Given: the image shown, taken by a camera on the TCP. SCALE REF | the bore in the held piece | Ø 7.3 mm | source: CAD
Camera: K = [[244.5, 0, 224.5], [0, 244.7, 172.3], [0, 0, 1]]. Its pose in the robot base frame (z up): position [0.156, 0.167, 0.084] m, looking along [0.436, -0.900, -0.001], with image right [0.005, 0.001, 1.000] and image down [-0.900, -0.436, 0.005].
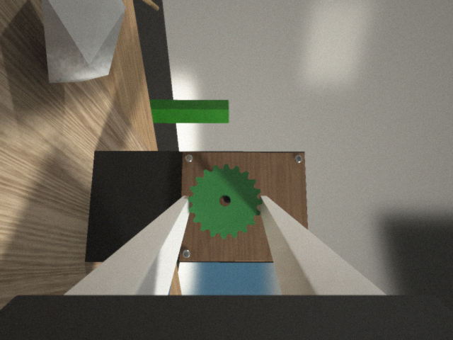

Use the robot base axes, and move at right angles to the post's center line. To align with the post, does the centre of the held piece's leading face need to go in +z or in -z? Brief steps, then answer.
Move right ≈ 2.4 mm, along [0.00, 0.00, 1.00]
Move down in the image ≈ -2.7 mm, along [-0.96, -0.30, 0.00]
z: 2.4 × 1.0 + -2.7 × 0.0 = 2.4 mm
Answer: +z
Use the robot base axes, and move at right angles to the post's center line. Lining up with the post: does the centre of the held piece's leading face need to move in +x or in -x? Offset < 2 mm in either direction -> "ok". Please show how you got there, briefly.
Move right ≈ 2.4 mm, along [0.00, 0.00, 1.00]
Move down in the image ≈ -2.7 mm, along [-0.96, -0.30, 0.00]
x: 2.4 × 0.0 + -2.7 × -0.96 = 2.6 mm
Answer: +x
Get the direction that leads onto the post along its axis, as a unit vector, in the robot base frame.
[0.30, -0.96, 0.00]
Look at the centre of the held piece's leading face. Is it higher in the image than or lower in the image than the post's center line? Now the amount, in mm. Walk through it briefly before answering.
Leading end at (224, 201), post at (228, 197)
Gap along the axis ≈ 1.5 mm
Pushed straight on, it lands at (224, 201)
Its miss has a component of 3.9 px down in the image
Scale that way ≈ 1.46 px/mm
Offset = 3.9 / 1.46 = 2.7 mm
Answer: 2.7 mm lower
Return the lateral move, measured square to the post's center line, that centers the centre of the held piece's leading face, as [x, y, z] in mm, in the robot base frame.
[2.5, 0.8, 2.4]
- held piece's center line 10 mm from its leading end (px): (224, 200)
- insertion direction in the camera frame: [0.00, 0.15, 0.99]
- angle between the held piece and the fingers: 24°
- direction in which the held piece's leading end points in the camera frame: [0.00, 0.15, 0.99]
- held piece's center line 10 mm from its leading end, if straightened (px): (224, 200)
